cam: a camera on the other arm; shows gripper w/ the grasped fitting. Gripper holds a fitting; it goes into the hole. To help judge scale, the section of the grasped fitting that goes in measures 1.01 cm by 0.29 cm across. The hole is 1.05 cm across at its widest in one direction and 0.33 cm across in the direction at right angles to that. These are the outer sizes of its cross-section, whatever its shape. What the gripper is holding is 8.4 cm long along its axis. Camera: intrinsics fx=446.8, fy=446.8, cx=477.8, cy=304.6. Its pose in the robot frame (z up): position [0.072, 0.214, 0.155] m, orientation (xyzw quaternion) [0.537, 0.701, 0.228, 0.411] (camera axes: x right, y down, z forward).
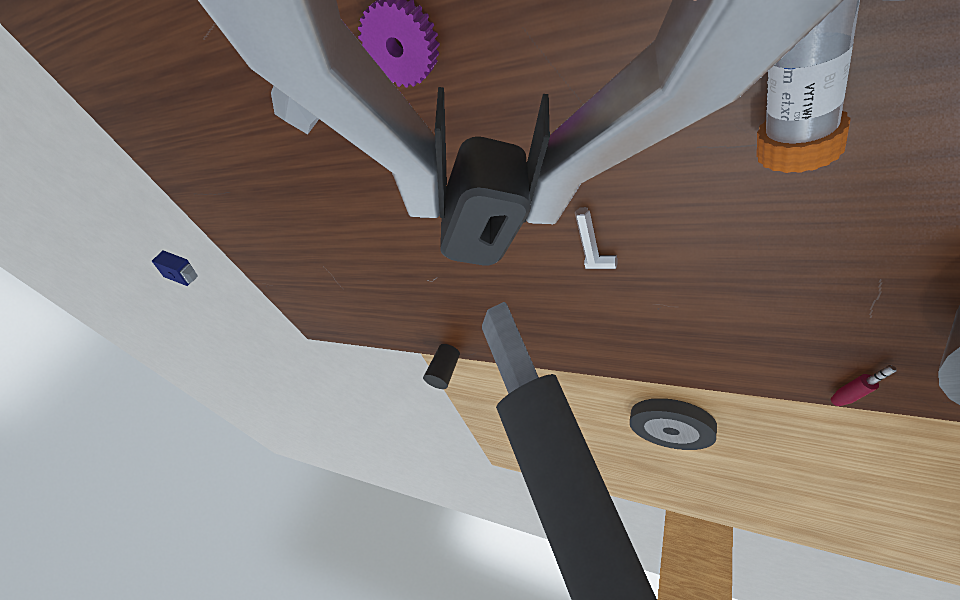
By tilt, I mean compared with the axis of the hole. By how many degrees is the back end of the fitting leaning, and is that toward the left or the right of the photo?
20°, toward the right.
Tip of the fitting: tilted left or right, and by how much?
Left by 20°
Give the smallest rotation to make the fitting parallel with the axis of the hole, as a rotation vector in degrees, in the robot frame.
[21, -6, 0]
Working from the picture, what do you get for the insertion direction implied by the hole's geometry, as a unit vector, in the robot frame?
[-0.09, -0.35, -0.93]
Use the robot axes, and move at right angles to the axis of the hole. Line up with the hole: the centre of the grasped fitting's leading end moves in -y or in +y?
+y
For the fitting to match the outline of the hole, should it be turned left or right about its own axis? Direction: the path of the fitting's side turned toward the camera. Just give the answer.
Right
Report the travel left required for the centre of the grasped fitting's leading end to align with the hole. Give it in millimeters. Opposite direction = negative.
-0.5
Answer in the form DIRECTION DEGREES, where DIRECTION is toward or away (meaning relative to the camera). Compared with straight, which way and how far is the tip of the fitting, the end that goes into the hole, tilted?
toward 9
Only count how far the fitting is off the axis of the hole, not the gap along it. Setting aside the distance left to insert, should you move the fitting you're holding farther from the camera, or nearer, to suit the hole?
Farther
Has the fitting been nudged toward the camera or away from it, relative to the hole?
Toward it
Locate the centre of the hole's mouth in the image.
(492,230)
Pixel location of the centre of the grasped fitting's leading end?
(492,316)
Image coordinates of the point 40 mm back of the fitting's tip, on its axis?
(602,579)
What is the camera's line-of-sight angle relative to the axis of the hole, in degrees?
51°
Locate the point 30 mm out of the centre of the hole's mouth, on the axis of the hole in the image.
(496,355)
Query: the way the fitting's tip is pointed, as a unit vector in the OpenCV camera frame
[-0.36, -0.87, 0.34]
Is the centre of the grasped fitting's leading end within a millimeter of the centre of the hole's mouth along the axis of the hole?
No
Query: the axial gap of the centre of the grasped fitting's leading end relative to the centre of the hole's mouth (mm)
28.7 mm
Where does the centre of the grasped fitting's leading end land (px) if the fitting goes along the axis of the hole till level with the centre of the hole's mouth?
(487,185)
